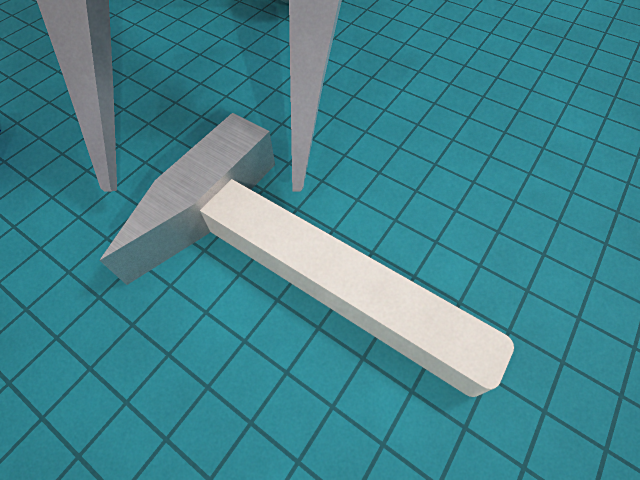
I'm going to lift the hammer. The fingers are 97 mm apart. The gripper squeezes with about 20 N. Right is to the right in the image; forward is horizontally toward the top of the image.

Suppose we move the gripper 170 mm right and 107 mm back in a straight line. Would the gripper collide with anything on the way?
Yes.
